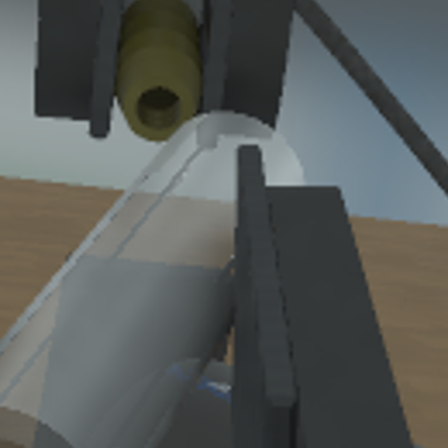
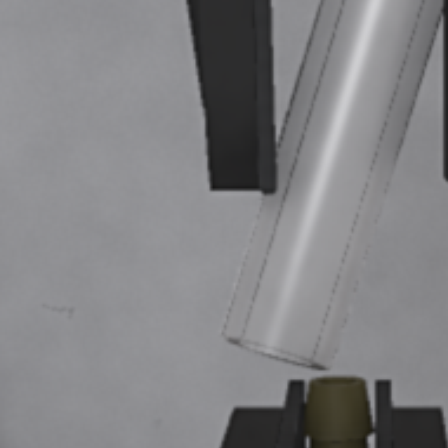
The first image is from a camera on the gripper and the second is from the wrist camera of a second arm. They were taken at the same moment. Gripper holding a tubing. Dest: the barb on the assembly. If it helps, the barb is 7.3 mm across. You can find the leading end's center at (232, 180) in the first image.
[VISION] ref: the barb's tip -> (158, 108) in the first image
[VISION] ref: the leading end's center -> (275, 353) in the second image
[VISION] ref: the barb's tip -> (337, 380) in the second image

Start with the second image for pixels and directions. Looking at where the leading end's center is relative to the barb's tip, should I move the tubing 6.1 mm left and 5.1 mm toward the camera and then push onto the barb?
Not yet. That move goes the wrong way. Tilt the tubing's rear end 18 deg left and 5 deg toward the camera, pivoting on its leading end. Shift the tubing 6.1 mm right and 5.1 mm toward the camera. Then push it straight on.
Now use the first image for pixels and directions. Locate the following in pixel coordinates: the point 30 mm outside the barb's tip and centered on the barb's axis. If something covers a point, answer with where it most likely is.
(158, 257)
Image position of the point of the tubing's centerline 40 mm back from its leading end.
(42, 443)
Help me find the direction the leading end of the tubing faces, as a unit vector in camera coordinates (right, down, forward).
[0.33, -0.38, 0.86]
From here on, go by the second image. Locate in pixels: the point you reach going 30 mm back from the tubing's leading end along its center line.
(363, 66)
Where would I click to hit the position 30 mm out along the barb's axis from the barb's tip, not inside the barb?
(330, 66)
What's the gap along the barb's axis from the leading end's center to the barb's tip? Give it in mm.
2.0 mm
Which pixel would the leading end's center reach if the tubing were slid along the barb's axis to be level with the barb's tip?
(276, 372)
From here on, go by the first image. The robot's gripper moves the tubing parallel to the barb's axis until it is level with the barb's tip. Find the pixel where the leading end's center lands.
(231, 171)
